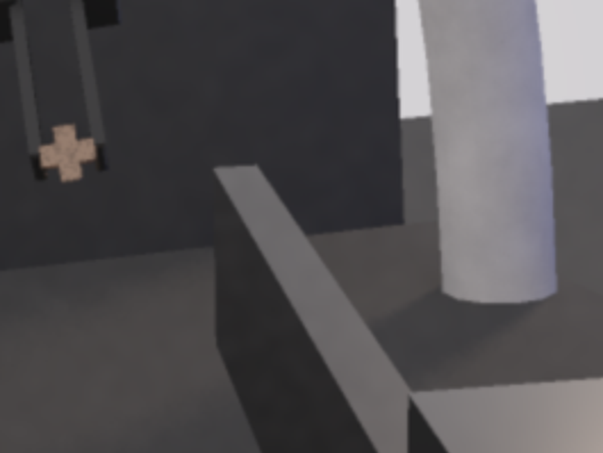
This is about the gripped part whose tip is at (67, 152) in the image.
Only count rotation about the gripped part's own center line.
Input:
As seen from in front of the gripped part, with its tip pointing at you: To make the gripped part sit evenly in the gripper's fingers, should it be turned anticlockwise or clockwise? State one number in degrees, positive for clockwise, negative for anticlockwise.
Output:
0
